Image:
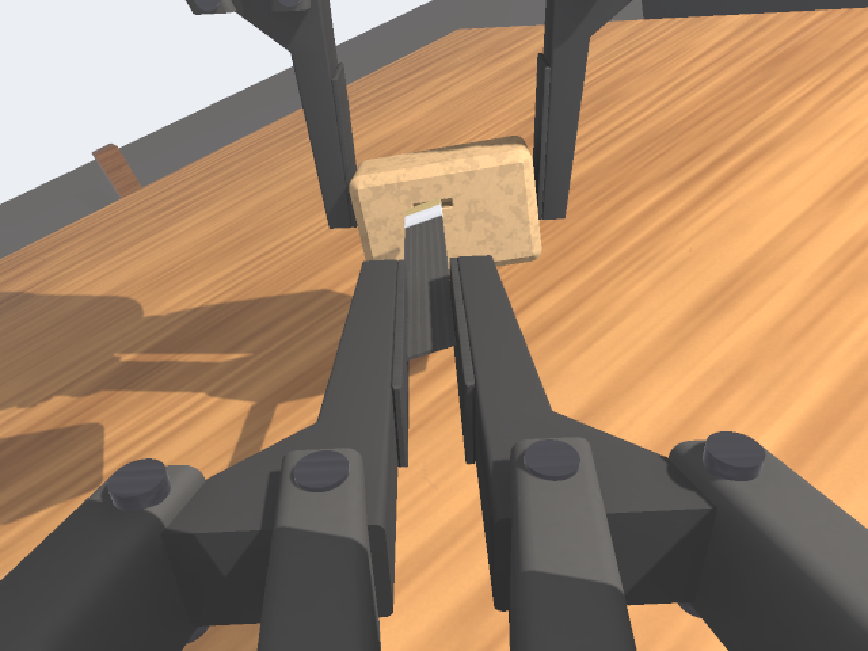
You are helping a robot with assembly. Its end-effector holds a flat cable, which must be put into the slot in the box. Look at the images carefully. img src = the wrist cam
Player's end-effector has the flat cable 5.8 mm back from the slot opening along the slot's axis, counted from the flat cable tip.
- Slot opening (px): (432, 205)
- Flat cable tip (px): (423, 205)
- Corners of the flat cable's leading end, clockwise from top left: (405, 210), (439, 197), (441, 201), (406, 213)
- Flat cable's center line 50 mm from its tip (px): (427, 325)
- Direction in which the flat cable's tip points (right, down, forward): [-0.03, -0.49, 0.87]
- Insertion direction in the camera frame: [0.03, -0.47, 0.88]
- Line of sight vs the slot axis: 17.5°
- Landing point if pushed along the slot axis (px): (424, 197)

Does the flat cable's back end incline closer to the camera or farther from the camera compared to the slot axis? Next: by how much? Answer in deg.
Farther, 1.2°

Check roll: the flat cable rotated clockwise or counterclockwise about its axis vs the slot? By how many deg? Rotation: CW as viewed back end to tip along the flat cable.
Counterclockwise, 10.2°

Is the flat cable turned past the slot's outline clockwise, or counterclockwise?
counterclockwise

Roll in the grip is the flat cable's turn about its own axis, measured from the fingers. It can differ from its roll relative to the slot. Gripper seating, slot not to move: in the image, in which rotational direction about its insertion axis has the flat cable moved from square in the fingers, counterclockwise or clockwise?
Counterclockwise

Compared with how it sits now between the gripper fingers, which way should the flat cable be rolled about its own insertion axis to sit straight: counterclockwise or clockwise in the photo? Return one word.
clockwise

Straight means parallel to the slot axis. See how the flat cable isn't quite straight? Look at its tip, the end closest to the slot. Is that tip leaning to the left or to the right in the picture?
Left

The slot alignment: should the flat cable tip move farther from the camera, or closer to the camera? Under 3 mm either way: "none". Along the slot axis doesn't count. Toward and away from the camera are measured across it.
none

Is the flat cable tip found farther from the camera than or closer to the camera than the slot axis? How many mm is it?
Closer, 1.6 mm

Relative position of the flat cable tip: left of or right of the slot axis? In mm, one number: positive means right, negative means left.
-2.0

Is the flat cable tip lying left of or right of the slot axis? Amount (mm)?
Left, 2.0 mm
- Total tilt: 3.6°
